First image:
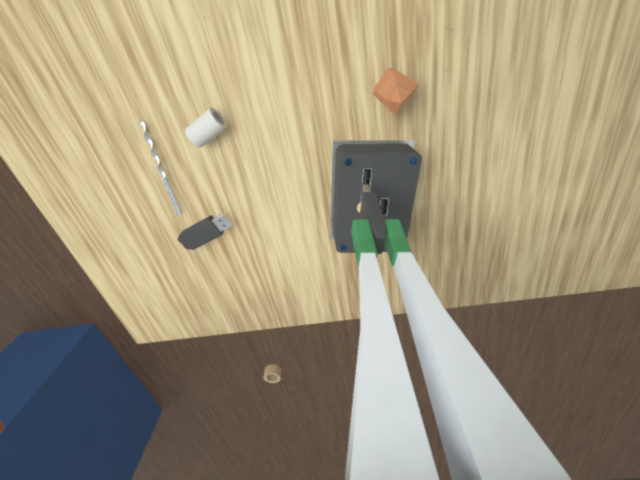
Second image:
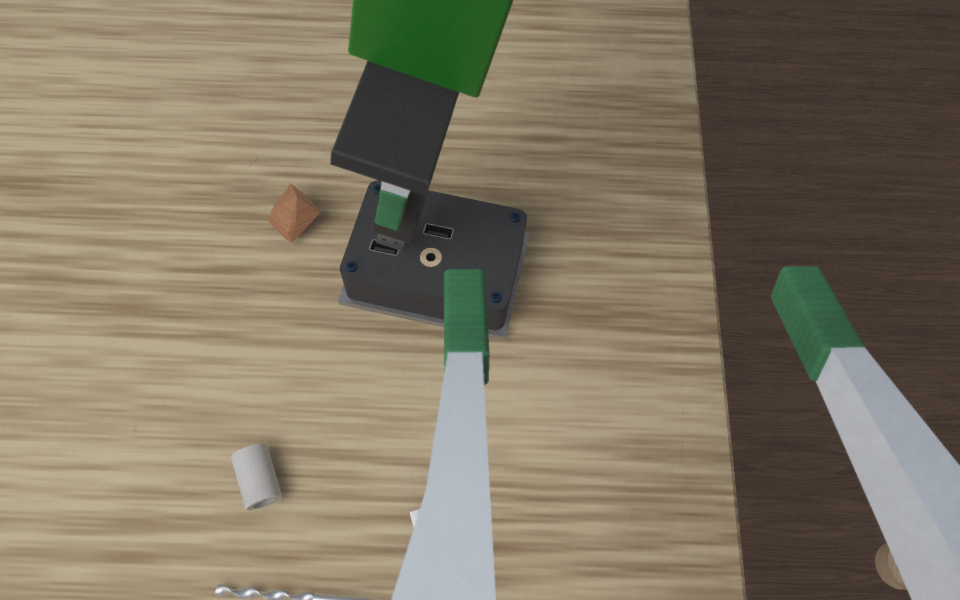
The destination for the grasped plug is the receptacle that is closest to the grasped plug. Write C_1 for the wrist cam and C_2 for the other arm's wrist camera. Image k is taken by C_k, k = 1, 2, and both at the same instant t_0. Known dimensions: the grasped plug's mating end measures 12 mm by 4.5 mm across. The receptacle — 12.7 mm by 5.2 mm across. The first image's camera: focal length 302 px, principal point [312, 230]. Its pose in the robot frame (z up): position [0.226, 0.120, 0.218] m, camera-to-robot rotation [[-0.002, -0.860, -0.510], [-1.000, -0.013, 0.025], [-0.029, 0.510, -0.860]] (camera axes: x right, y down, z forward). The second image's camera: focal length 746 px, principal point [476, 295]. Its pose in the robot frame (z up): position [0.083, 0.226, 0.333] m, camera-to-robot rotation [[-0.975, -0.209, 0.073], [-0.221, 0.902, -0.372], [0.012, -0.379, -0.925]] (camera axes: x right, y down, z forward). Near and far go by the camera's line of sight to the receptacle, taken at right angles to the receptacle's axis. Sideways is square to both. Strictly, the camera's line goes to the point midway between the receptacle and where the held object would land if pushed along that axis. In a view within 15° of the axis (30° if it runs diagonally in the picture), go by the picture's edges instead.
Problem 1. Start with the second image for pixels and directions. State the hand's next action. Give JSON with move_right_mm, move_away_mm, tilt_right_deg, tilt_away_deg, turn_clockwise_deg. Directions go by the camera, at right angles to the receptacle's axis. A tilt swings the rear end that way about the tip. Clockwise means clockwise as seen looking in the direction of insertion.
{"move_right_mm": -2.8, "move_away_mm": 5.2, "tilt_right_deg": -10, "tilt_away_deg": 5, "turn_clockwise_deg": -1}
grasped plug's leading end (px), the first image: [364, 192]
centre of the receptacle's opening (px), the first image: [366, 178]
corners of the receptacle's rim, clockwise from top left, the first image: [363, 169], [371, 169], [369, 187], [362, 187]
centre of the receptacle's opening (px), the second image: [384, 247]
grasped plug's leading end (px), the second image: [390, 242]
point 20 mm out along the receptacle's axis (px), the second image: [380, 224]
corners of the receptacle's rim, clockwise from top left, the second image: [372, 239], [399, 245], [396, 255], [369, 249]
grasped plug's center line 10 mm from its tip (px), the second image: [393, 232]
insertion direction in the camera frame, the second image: [-0.03, 0.44, 0.90]
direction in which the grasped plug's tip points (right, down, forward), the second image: [-0.22, 0.38, 0.90]
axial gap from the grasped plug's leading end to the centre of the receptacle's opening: 12.1 mm
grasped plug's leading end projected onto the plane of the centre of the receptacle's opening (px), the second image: [392, 256]
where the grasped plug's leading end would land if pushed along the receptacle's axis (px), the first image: [360, 184]

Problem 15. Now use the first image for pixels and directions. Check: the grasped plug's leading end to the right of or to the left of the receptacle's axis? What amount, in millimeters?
5.5 mm left

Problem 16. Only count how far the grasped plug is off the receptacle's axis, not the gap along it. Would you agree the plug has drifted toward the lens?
No
